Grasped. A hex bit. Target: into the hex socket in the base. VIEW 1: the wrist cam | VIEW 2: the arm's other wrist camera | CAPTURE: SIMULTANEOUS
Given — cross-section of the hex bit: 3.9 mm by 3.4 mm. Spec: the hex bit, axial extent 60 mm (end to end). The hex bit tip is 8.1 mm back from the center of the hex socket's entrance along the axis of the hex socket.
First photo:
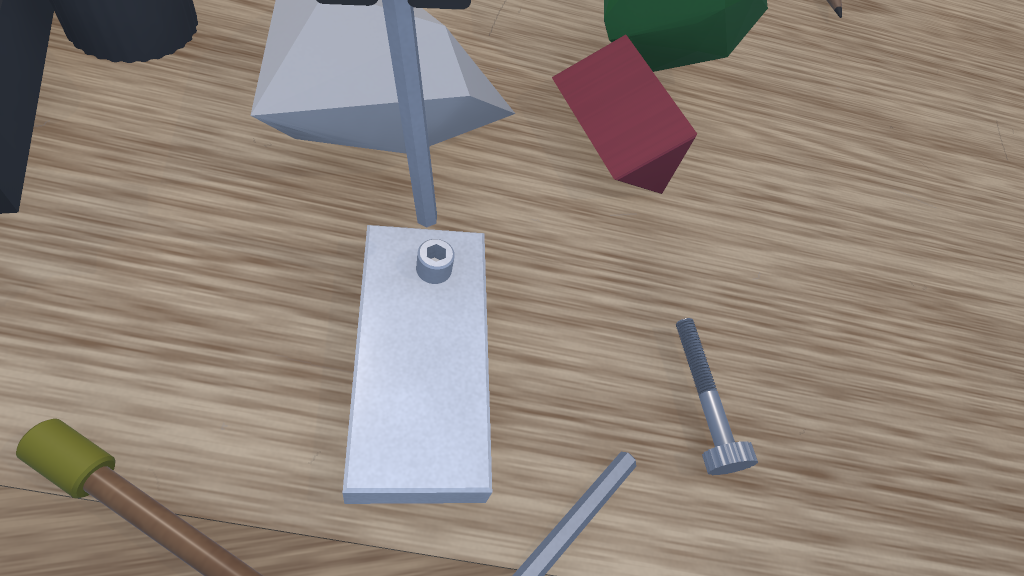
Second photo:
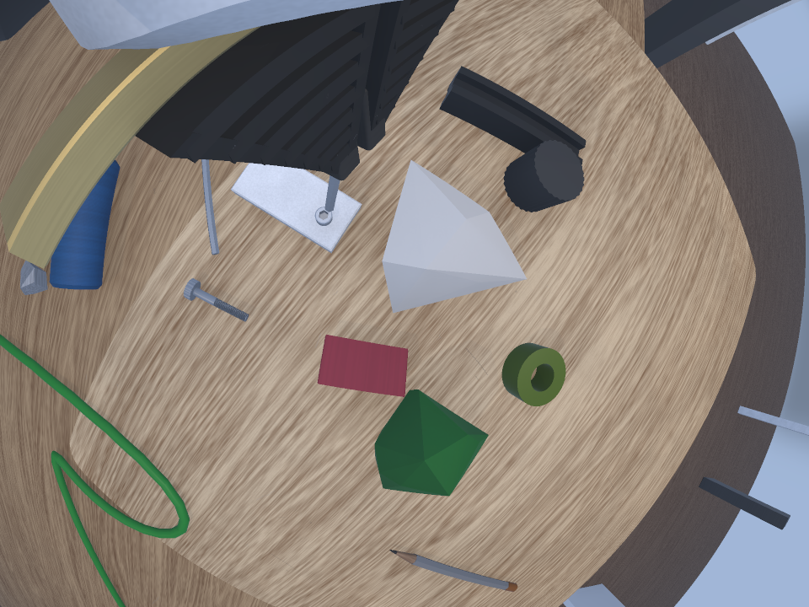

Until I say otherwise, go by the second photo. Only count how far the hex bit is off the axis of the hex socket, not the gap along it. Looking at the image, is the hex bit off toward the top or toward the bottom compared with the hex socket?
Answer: It's off toward the top of the image.
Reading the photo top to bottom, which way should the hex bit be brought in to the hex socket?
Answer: Toward the bottom
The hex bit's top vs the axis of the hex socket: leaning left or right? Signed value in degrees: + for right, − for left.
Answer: 5
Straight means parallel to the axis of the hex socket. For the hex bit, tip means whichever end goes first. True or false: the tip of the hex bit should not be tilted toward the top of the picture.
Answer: False
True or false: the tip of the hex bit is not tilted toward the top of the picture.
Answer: True
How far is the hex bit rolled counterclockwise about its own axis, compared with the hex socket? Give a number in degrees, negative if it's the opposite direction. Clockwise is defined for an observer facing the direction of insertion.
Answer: -4
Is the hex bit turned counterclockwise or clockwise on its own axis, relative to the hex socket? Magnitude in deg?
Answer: Clockwise, 4 degrees
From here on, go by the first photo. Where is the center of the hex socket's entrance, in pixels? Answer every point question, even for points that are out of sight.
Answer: (436, 252)
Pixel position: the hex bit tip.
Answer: (427, 219)
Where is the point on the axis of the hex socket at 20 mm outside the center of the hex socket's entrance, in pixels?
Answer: (446, 184)
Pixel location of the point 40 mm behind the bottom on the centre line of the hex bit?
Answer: (401, 28)
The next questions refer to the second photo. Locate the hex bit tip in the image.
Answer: (329, 207)
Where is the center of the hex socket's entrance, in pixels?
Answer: (323, 215)
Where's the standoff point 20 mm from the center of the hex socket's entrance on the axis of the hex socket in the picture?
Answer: (321, 203)
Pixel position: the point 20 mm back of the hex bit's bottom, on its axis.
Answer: (333, 186)
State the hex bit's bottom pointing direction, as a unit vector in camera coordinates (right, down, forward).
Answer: [-0.28, 0.07, 0.96]
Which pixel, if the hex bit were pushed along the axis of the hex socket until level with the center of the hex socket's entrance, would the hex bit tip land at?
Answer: (329, 212)
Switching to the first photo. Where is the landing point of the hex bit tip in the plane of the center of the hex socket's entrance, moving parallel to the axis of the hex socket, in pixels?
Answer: (424, 245)
